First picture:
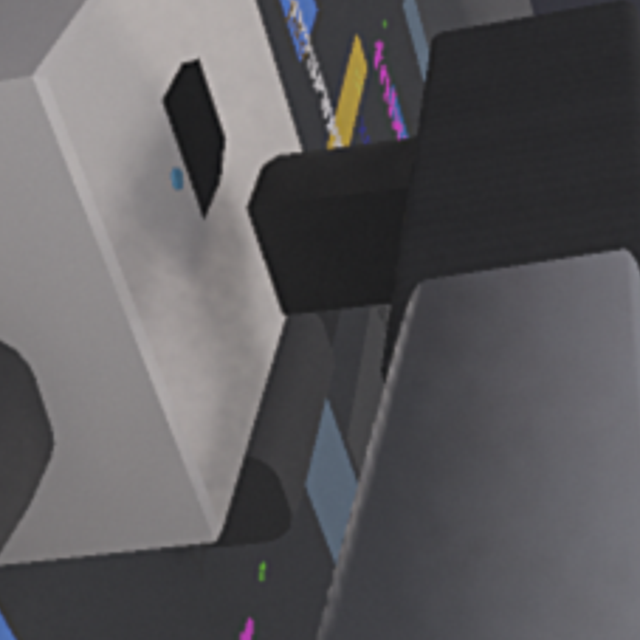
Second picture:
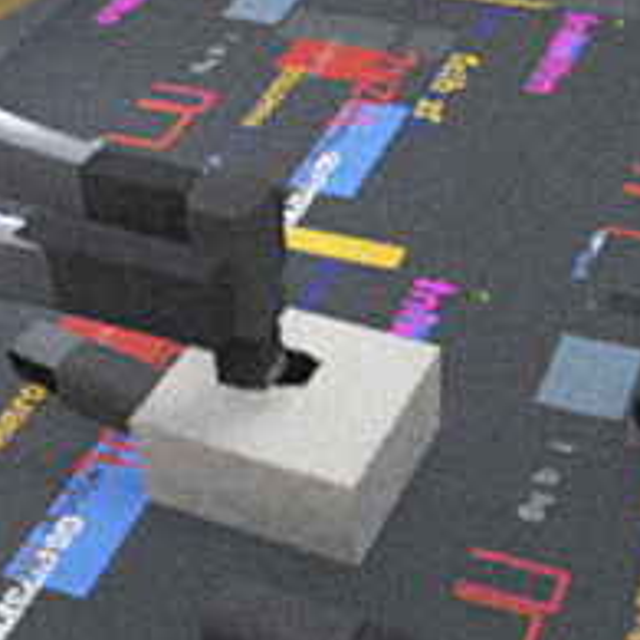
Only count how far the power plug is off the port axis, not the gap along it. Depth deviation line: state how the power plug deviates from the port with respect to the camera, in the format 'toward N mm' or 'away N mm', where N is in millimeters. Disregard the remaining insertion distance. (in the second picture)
toward 6.4 mm

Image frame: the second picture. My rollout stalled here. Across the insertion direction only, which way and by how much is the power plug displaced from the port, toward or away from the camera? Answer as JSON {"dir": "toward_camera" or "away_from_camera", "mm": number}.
{"dir": "toward_camera", "mm": 6.4}

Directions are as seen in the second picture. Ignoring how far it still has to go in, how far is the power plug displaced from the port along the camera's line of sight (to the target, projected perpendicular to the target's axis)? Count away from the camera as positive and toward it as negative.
-6.4 mm

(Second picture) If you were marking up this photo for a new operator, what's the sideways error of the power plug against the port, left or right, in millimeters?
Left, 7.9 mm

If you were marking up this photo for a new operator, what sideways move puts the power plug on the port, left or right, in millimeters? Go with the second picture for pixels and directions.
Right, 7.9 mm

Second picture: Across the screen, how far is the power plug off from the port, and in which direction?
7.9 mm to the left
